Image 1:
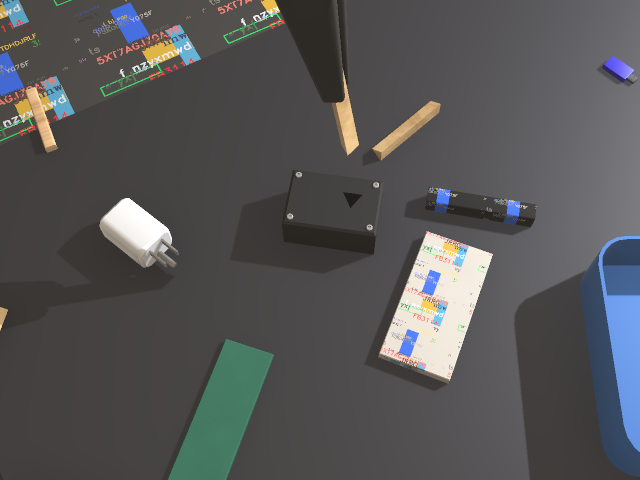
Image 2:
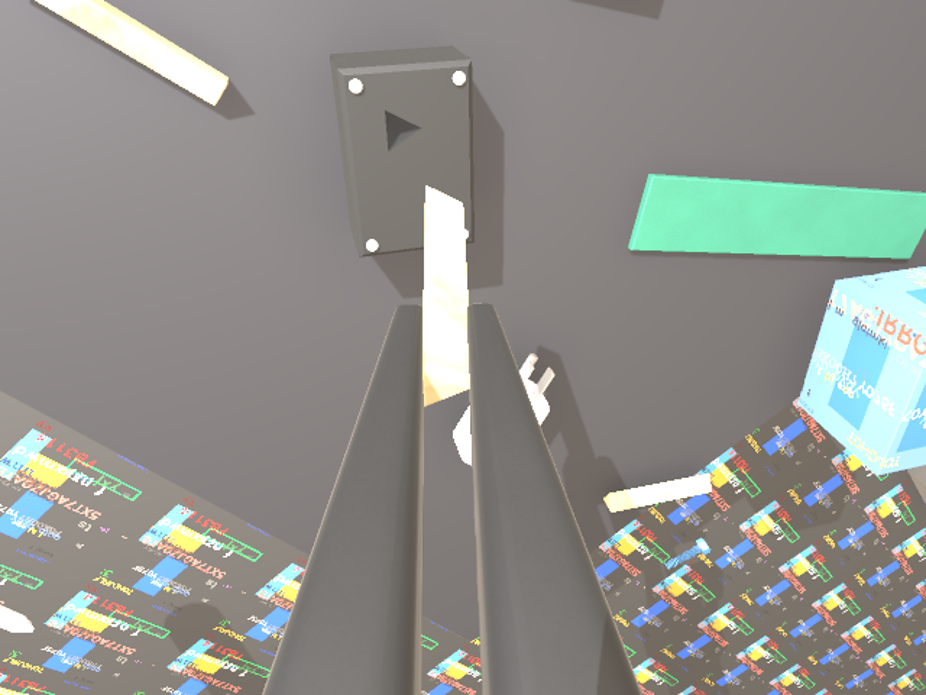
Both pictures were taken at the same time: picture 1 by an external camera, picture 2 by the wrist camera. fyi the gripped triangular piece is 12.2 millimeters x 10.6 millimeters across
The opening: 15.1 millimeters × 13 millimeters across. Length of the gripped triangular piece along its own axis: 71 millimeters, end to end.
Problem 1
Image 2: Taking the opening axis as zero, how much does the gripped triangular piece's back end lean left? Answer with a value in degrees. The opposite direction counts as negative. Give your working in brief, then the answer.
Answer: Tip at (438,202)
50 mm back along its center line: (439,323)
If it were straight, that would be at (486,279)
The difference has a component of 44.9 px left
At about 4.25 px/mm, that's 44.9 / 4.25 = 10.6 mm
Its back end leans asin(10.6 / 50) = 12° that way, so its tip points right
So: 12
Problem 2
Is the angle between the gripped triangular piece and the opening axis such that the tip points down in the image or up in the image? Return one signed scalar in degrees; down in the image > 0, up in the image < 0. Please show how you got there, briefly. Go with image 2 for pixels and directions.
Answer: Tip at (438,202)
50 mm back along its center line: (439,323)
If it were straight, that would be at (486,279)
The difference has a component of 42.8 px down in the image
At about 3.83 px/mm, that's 42.8 / 3.83 = 11.2 mm
Its back end leans asin(11.2 / 50) = 13° that way, so its tip points up in the image
So: -13
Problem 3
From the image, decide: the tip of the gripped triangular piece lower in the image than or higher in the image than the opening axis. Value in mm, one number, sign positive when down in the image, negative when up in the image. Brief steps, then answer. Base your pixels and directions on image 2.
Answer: Tip at (438,202), opening at (398,130)
Gap along the axis ≈ 66.4 mm
Pushed straight in, it lands at (399,139)
Its miss has a component of 9.1 px down in the image
Scale that way ≈ 2.78 px/mm
Offset = 9.1 / 2.78 = 3.3 mm
So: 3.3
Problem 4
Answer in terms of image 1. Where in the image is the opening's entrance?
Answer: (352,198)
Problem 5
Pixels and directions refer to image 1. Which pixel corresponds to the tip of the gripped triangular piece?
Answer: (349,148)
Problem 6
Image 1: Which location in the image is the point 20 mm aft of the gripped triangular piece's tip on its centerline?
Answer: (344,126)
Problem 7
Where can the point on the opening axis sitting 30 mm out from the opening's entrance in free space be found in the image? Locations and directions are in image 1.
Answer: (352,177)
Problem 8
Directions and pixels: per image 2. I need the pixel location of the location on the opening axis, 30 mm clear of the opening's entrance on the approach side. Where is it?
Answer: (413,154)
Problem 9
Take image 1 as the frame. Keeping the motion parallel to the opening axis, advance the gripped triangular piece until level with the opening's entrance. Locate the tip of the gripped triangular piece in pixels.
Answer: (347,197)
